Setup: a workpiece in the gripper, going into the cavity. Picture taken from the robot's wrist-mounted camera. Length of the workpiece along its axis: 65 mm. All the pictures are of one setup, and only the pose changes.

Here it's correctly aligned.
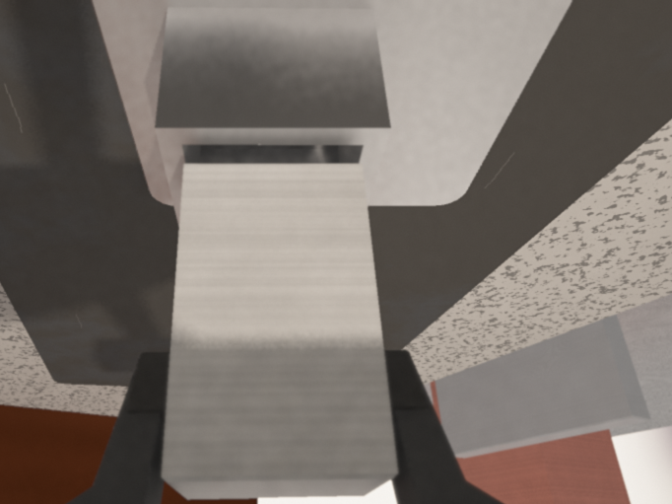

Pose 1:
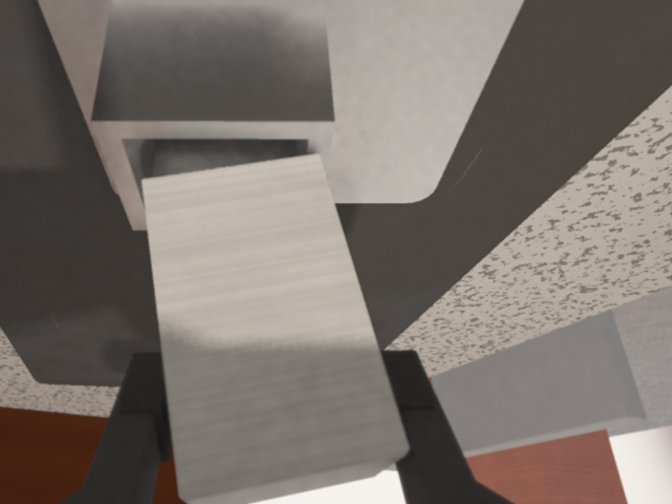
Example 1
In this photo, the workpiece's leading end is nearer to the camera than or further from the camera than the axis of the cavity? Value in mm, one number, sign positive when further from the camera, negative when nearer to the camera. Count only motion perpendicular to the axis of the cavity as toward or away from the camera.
2.6

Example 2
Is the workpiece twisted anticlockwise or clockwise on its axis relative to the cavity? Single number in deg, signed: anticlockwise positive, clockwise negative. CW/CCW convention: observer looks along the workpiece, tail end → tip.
0

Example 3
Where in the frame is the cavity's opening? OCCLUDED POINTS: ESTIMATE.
[220, 183]

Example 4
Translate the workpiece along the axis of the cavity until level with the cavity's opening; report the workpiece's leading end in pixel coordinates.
[234, 190]

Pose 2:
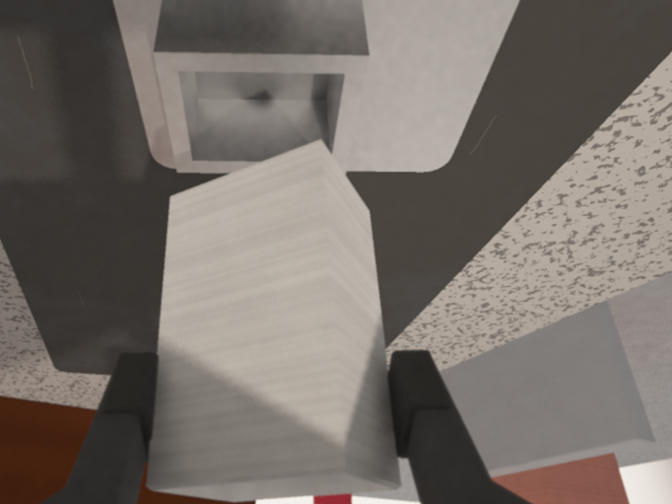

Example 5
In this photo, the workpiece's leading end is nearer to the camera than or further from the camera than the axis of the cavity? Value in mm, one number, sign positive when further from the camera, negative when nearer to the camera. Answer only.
0.8

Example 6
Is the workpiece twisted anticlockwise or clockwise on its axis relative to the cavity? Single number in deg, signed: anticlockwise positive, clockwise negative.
30

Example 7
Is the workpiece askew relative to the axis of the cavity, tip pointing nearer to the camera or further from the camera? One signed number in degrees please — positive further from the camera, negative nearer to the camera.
-3

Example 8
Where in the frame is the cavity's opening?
[261, 121]

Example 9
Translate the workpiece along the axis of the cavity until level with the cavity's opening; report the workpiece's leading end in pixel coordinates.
[272, 123]

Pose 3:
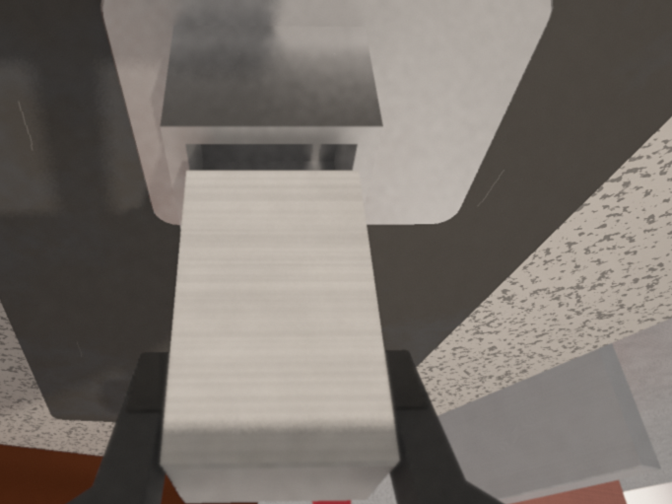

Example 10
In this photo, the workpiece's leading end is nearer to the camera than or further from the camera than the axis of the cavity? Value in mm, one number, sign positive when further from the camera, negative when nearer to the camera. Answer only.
-0.2

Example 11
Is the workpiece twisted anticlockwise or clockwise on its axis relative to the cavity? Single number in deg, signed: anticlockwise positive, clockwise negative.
0

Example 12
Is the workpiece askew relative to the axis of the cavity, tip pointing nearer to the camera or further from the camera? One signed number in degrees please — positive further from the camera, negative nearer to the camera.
0

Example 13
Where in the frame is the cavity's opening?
[270, 189]

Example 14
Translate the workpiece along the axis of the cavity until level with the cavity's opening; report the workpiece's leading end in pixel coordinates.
[271, 188]

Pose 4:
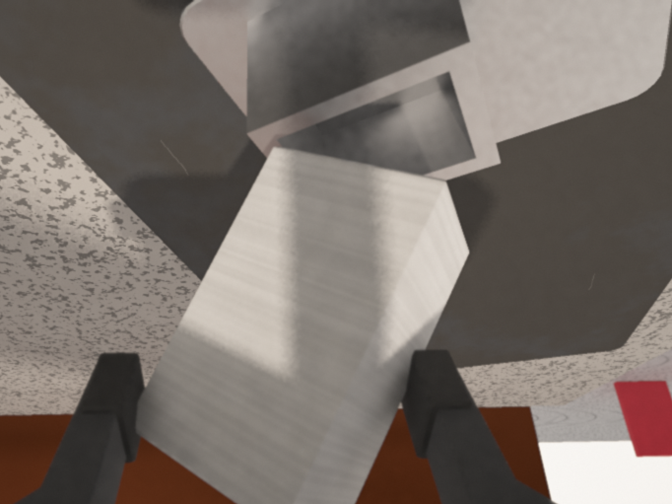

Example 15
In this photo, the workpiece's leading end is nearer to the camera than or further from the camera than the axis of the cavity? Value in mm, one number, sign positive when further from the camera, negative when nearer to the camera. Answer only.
-6.0

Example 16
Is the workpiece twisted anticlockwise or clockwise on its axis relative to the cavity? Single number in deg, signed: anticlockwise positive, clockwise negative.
-3

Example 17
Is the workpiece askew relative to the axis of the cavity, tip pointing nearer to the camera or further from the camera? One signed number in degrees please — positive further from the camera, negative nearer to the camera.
-9

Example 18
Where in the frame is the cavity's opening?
[379, 149]

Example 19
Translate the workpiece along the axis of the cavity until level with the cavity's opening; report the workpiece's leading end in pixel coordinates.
[366, 133]

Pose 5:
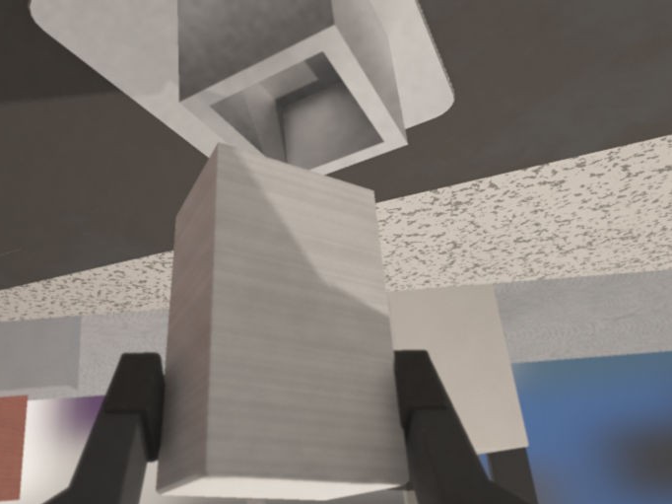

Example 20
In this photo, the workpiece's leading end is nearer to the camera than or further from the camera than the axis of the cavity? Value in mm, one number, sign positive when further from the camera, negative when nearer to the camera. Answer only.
-2.1

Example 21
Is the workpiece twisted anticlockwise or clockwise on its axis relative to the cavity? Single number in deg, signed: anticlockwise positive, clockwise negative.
33

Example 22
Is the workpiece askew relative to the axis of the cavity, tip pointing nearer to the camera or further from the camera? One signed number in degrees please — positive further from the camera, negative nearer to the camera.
7

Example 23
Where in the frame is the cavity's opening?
[302, 125]

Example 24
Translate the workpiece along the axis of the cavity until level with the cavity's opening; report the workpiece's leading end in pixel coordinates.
[265, 124]
